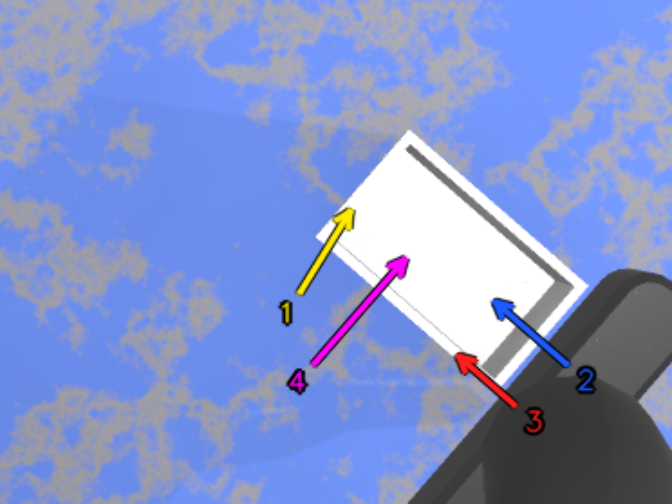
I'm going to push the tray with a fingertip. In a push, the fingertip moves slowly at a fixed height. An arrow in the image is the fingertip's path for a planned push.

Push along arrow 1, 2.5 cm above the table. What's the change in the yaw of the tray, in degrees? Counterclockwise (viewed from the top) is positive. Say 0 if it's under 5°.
-27
